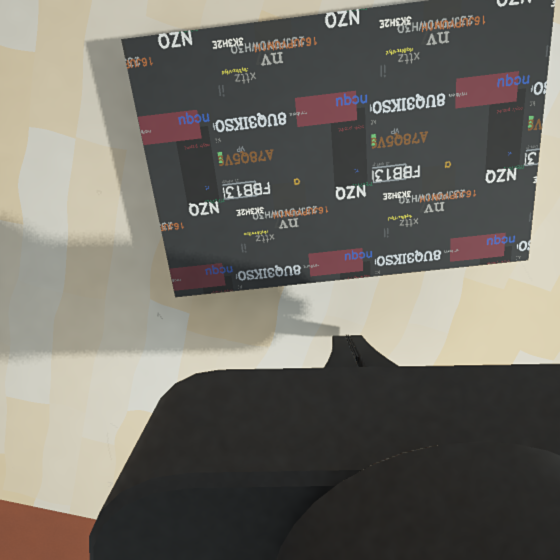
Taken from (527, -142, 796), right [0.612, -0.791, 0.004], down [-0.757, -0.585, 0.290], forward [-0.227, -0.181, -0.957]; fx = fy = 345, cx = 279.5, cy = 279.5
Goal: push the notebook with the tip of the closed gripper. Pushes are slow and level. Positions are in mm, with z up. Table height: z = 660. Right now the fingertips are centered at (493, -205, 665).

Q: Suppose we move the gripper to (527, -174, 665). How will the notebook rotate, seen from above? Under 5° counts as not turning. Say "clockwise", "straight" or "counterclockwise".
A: straight
